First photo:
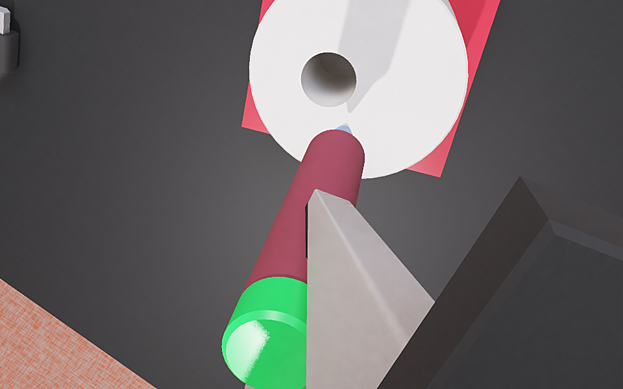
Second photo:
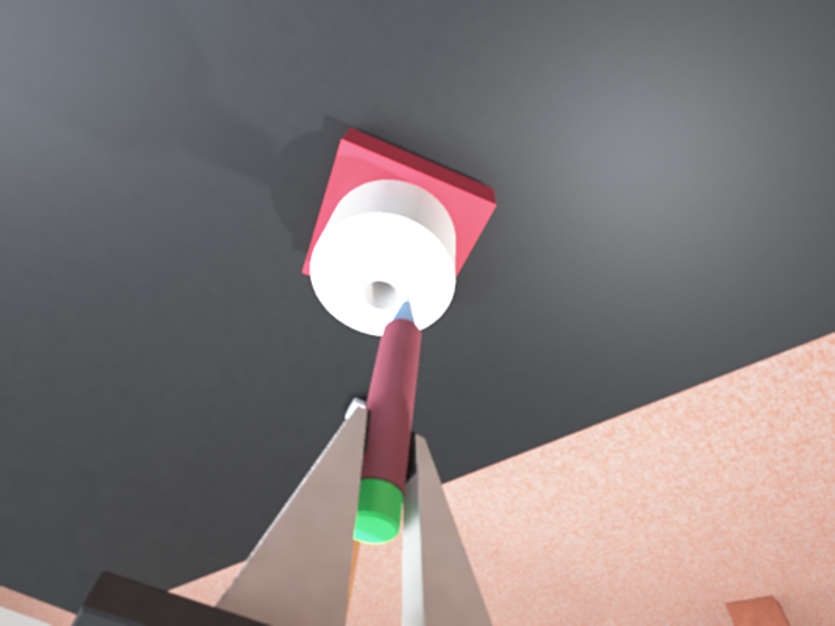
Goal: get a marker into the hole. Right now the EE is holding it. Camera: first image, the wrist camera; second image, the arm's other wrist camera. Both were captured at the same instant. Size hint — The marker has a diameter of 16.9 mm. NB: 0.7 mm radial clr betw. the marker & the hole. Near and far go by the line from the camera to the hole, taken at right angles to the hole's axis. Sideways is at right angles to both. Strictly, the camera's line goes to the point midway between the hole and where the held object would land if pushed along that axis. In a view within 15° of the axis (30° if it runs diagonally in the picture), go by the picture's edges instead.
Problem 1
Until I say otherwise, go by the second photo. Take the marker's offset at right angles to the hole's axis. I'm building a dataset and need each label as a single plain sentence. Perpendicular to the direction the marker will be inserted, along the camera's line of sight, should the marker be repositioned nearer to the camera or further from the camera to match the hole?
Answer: It should be repositioned further from the camera.
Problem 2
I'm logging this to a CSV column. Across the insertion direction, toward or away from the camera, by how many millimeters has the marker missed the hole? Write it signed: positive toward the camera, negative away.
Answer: 6.8
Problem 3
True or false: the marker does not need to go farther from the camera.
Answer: False
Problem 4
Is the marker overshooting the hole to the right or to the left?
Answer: right
